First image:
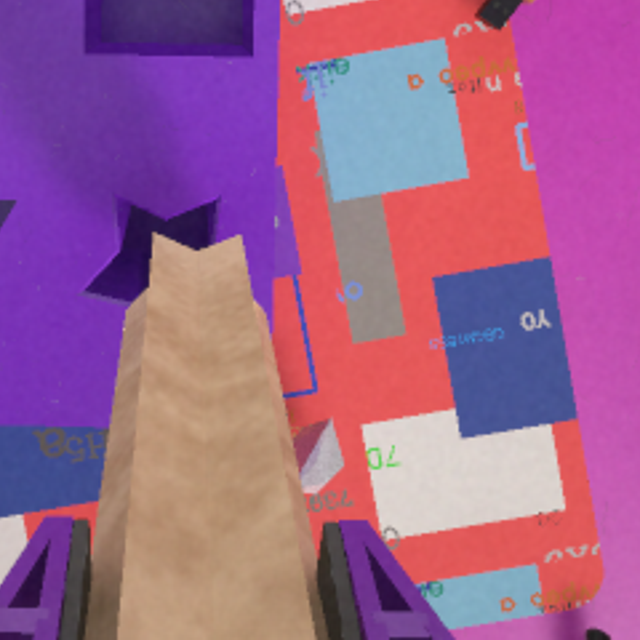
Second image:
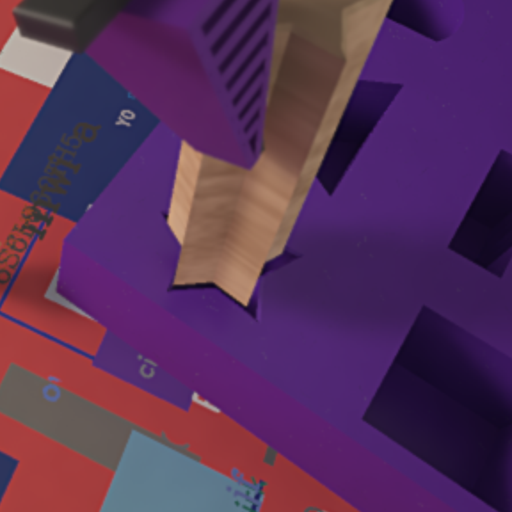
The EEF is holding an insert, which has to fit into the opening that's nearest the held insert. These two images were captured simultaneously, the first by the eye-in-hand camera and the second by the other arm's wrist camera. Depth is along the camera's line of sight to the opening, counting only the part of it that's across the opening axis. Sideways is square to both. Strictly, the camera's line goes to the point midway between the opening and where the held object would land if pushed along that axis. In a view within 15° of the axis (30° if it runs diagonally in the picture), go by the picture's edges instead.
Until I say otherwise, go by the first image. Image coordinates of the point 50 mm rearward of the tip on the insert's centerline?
(200, 414)
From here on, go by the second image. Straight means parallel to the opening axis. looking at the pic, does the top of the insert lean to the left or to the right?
left
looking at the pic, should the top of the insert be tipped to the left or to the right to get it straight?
right
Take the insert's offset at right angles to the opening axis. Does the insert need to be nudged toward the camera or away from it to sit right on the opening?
Away from it
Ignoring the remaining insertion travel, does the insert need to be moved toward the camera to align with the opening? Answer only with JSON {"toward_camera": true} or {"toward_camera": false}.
{"toward_camera": false}
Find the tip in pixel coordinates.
(219, 254)
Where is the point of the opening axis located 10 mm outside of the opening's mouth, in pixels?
(233, 238)
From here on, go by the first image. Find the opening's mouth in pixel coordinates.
(164, 268)
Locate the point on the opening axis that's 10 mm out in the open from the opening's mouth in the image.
(163, 282)
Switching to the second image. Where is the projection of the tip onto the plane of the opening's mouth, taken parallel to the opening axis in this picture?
(211, 269)
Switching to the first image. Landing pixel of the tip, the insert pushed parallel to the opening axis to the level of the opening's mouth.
(195, 271)
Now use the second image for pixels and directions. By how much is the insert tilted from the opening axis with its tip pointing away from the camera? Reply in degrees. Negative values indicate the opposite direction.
0
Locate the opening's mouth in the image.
(225, 252)
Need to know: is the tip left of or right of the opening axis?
Left
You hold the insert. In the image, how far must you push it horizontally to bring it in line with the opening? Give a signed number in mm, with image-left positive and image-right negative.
-1.4 mm
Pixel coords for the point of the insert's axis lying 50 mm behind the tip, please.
(246, 166)
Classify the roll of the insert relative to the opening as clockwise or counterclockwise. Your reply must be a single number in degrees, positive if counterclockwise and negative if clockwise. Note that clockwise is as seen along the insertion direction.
0
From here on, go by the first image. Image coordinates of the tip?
(196, 287)
